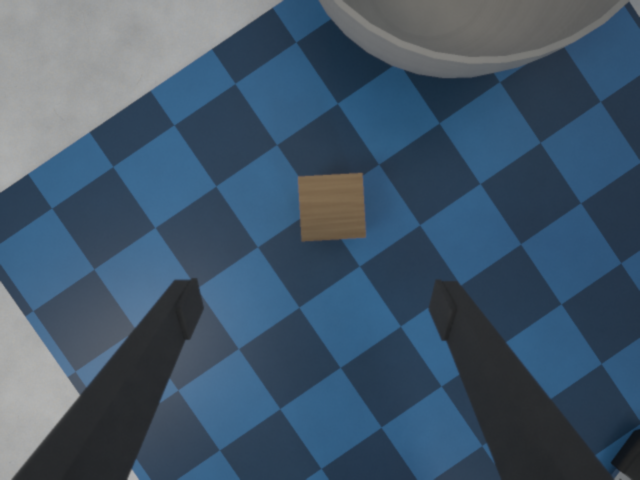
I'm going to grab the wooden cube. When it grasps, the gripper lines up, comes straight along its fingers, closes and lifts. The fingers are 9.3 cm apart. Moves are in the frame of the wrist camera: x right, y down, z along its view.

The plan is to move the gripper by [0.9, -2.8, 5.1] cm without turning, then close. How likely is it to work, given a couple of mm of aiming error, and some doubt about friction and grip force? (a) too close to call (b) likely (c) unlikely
a
